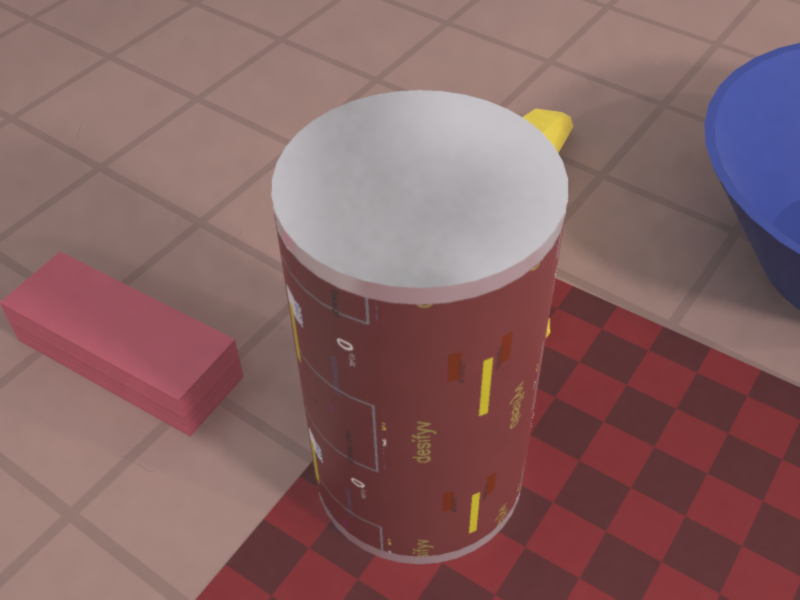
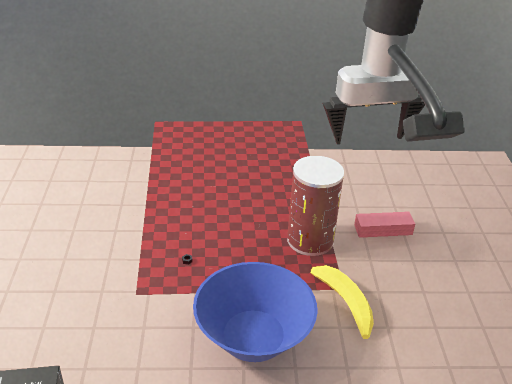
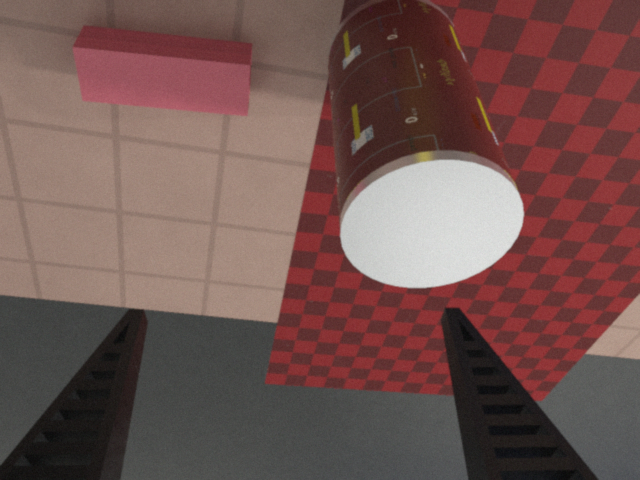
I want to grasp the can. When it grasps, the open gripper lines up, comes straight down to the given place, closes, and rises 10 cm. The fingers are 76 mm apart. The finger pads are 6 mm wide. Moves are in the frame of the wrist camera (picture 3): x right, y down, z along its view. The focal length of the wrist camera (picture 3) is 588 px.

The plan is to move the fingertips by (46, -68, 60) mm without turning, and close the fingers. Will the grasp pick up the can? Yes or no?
No
